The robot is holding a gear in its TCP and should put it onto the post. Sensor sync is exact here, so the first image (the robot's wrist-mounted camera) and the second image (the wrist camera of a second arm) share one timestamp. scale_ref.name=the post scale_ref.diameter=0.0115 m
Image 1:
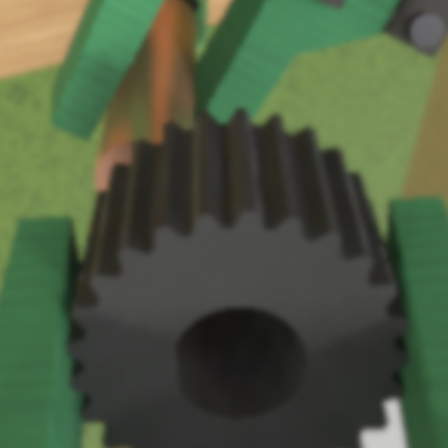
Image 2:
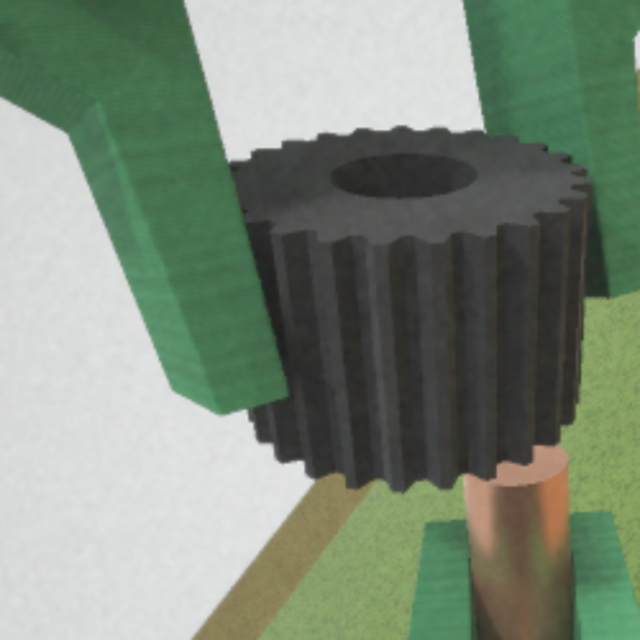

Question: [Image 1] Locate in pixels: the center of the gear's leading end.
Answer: (232, 238)
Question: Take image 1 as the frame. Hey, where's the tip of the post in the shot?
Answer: (142, 180)
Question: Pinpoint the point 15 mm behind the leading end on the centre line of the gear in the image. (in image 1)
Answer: (237, 320)
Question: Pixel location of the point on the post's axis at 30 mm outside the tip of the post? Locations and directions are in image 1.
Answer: (121, 372)
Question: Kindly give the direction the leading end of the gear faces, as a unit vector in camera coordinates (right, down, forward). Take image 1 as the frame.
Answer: [-0.02, -0.36, 0.93]
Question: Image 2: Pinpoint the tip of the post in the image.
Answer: (515, 459)
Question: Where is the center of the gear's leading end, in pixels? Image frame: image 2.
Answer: (416, 393)
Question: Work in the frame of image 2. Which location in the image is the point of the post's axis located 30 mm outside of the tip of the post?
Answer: (497, 177)
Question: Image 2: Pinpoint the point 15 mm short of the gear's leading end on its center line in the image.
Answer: (408, 248)
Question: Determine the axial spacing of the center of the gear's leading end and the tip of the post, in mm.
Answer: 11
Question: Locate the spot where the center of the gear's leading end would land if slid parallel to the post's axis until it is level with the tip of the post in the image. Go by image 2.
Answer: (427, 489)
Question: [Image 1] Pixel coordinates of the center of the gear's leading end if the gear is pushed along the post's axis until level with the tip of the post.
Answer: (232, 179)
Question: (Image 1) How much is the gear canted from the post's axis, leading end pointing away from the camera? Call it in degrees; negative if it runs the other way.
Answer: 9
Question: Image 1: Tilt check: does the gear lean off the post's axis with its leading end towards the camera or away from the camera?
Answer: away
